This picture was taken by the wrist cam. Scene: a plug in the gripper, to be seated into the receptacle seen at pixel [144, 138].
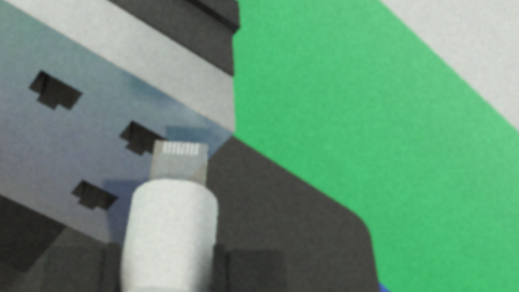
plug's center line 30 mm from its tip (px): (167, 258)
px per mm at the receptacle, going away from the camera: 2.9
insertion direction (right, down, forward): [0.02, -0.69, 0.73]
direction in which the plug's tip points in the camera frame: [0.09, -0.73, 0.68]
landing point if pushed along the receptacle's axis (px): (183, 94)
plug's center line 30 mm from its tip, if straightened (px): (178, 252)
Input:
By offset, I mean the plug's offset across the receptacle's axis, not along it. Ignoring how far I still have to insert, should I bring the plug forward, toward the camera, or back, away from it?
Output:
I should bring it back.
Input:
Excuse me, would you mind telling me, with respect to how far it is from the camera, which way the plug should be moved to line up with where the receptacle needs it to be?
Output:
Farther from the camera
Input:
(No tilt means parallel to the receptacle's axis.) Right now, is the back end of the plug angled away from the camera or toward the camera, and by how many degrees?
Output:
Away from the camera, 4 degrees
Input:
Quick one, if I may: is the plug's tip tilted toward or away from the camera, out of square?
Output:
Toward
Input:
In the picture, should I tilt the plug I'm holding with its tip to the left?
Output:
Yes
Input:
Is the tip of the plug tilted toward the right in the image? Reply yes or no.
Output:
yes
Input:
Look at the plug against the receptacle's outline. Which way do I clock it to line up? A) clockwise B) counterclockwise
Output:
A
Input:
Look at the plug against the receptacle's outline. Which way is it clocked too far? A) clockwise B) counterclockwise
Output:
B
